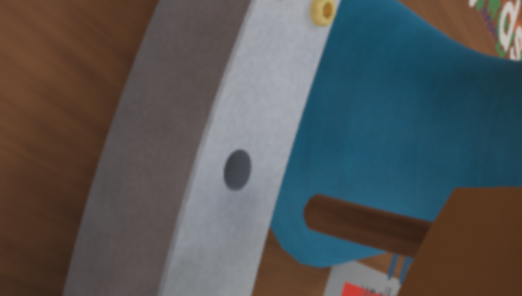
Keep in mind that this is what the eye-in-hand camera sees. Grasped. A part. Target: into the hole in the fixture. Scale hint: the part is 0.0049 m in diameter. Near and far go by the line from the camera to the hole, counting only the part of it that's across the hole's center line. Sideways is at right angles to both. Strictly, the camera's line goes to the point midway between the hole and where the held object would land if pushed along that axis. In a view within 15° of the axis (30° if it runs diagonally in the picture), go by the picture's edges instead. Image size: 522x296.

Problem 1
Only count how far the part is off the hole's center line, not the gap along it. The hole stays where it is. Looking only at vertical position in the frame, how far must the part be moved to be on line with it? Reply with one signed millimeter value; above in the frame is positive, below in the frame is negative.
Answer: +2.4 mm
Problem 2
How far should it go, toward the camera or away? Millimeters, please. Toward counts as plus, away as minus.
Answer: +3.6 mm
